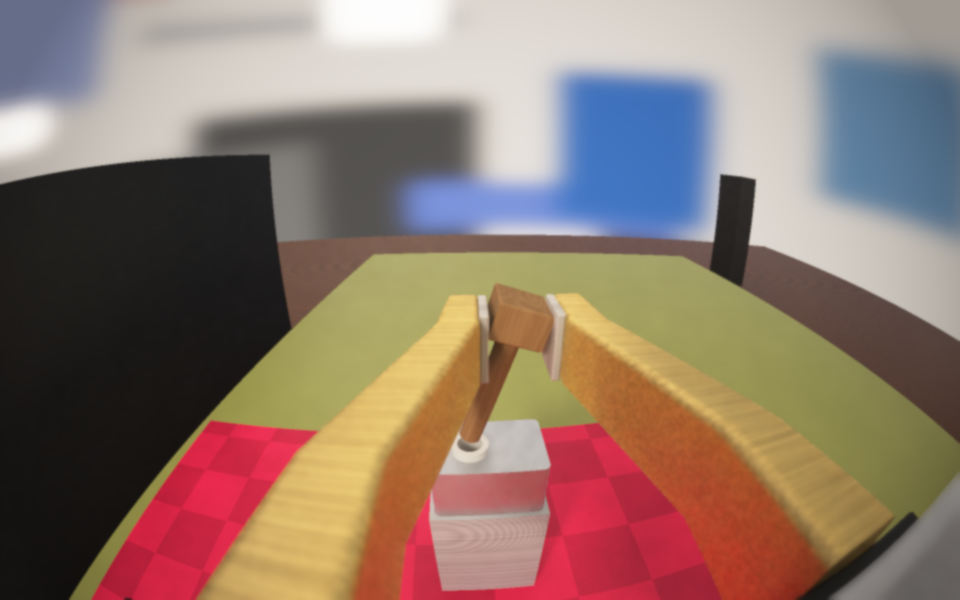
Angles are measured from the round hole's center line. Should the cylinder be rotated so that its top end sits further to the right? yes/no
no
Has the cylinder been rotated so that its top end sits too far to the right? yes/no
yes
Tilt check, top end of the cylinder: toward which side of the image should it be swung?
Left
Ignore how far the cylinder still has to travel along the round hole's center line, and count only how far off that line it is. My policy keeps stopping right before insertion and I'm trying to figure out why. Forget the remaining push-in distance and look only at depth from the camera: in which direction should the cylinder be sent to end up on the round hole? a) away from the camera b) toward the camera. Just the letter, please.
a
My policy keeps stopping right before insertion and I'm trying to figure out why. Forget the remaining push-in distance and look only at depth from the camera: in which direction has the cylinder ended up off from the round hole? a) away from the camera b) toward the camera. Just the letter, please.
b
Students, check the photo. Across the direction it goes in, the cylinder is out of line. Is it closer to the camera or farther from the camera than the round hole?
Closer
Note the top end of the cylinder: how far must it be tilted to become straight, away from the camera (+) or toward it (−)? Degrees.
1.7°
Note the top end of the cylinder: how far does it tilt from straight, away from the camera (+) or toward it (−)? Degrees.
-1.7°
